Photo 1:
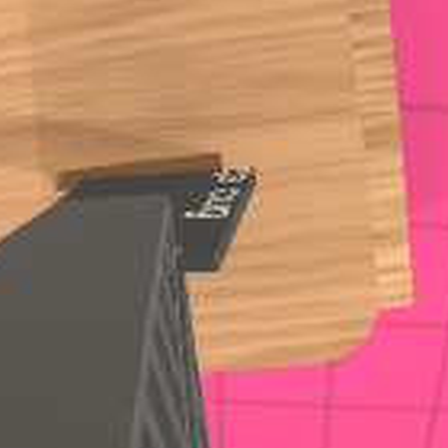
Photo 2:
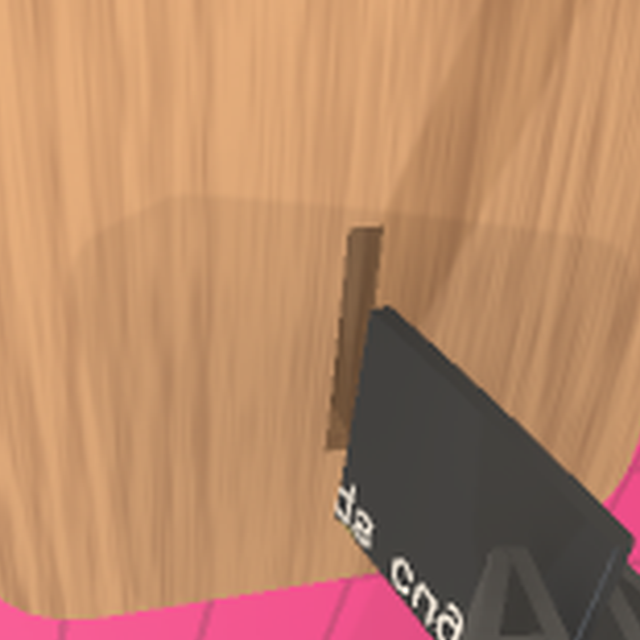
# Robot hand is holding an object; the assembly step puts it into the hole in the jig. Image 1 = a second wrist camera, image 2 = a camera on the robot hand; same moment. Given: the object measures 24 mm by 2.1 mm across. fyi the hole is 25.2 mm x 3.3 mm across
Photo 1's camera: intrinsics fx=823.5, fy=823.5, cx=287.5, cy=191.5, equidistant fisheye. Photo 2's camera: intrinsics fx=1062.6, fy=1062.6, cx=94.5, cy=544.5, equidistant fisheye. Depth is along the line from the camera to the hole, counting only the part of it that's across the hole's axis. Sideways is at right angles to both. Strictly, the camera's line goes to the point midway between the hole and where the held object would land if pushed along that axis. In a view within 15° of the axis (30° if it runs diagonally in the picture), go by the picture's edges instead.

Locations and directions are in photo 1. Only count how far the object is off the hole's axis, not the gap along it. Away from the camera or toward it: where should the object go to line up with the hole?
Away from it
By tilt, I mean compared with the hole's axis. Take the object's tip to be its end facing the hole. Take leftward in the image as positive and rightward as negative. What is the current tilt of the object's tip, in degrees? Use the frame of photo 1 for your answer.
-7°
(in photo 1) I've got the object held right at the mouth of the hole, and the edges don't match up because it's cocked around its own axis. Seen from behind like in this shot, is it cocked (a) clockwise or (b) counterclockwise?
a
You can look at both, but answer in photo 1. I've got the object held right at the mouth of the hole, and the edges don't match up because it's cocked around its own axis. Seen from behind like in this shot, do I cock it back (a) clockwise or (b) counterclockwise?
b
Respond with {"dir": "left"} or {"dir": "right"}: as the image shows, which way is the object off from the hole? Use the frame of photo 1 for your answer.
{"dir": "right"}
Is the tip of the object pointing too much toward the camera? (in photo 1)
No
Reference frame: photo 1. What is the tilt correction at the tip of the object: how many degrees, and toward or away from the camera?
10° toward the camera
